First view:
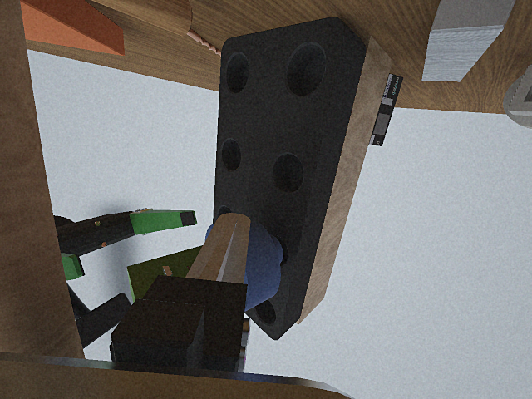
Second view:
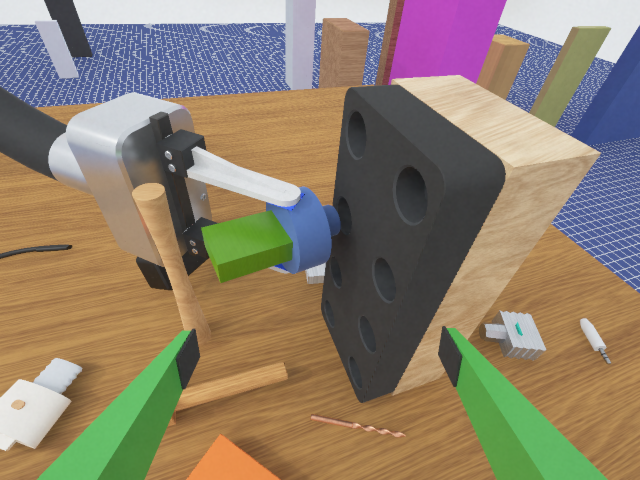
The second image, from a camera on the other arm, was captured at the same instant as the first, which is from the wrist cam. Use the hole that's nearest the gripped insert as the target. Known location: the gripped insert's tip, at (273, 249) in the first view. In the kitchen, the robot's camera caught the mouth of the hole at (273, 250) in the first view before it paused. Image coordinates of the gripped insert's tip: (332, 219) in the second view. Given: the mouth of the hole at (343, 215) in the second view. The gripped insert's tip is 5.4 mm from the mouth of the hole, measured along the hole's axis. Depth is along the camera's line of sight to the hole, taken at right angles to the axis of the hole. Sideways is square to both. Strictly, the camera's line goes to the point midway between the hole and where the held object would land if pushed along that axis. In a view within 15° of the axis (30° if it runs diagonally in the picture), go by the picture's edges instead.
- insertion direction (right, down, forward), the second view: [0.94, -0.19, 0.29]
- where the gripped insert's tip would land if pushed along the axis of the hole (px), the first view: (278, 246)
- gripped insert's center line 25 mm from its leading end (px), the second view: (296, 230)
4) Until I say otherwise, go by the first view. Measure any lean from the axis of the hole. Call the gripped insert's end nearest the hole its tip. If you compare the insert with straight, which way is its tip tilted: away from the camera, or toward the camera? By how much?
Toward the camera, 7 degrees
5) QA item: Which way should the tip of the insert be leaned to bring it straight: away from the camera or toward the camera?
The tip should be leaned 7° away from the camera.
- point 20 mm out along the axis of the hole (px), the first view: (252, 261)
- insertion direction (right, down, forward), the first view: [0.68, -0.17, 0.72]
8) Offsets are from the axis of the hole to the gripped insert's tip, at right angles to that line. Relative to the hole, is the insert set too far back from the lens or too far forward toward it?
Too far forward toward the lens, 5.7 mm.
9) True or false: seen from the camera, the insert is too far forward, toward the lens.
True
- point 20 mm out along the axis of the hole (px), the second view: (312, 221)
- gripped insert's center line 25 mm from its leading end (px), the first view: (239, 262)
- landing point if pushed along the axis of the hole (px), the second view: (340, 218)
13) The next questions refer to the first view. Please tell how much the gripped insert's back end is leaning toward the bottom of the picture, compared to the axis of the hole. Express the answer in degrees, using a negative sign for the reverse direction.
-6
